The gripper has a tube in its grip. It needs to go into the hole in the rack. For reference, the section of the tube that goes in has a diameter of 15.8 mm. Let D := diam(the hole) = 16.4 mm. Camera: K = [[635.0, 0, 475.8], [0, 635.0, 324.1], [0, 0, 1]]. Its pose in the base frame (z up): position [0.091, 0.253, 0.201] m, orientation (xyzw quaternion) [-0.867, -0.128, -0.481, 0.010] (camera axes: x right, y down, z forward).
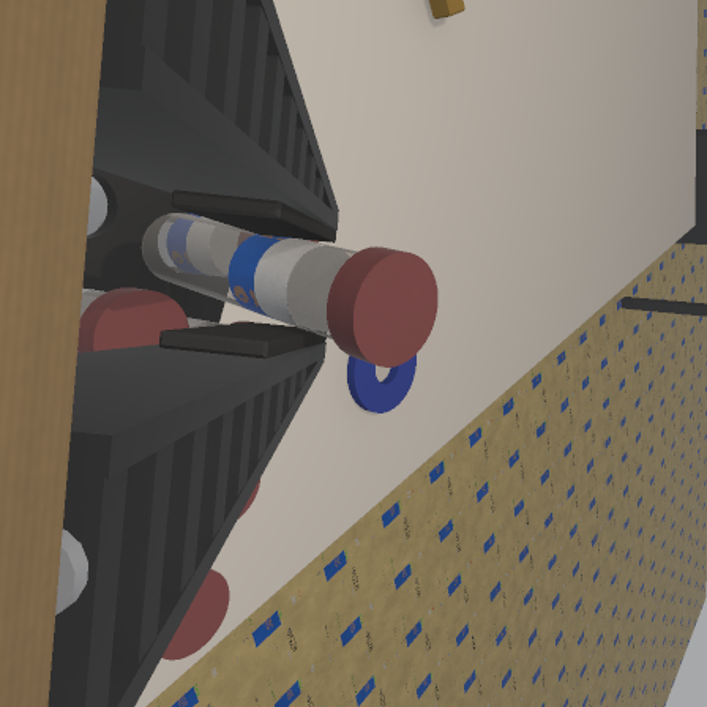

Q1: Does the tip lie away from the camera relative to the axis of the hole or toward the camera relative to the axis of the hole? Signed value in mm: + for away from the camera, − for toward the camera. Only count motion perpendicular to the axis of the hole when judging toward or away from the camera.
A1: +9
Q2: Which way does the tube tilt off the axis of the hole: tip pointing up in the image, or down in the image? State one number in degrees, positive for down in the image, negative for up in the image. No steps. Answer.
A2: -6
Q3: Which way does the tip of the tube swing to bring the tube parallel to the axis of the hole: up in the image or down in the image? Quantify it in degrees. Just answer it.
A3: down, 6°
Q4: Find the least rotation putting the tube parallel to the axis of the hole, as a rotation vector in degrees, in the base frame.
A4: [-7, 3, 0]
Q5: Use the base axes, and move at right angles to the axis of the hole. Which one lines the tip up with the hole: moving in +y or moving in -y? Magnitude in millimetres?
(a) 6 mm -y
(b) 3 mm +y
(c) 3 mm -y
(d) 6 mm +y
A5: d
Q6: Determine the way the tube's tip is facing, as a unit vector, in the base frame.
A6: [0.05, 0.12, -0.99]
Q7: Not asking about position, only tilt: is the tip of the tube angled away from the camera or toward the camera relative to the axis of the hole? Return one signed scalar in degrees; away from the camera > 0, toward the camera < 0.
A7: +5
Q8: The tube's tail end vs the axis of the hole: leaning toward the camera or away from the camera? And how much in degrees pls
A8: toward, 5°
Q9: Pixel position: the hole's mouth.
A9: [81, 203]
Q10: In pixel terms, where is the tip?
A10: [175, 247]
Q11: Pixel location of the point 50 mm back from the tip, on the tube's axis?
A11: [309, 285]
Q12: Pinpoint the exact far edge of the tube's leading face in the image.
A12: [204, 248]
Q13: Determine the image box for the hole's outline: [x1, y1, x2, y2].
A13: [43, 167, 117, 238]
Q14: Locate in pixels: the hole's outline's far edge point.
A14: [117, 205]
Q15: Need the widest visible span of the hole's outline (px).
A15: 77 px
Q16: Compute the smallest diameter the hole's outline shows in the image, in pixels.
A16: 68 px
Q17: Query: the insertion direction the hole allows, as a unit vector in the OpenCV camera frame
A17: [-0.84, -0.11, 0.54]
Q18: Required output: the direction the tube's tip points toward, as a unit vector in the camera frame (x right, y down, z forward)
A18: [-0.78, -0.21, 0.59]
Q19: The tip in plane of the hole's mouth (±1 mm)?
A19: no
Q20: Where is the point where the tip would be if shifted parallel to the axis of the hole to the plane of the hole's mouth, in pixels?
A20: [123, 243]
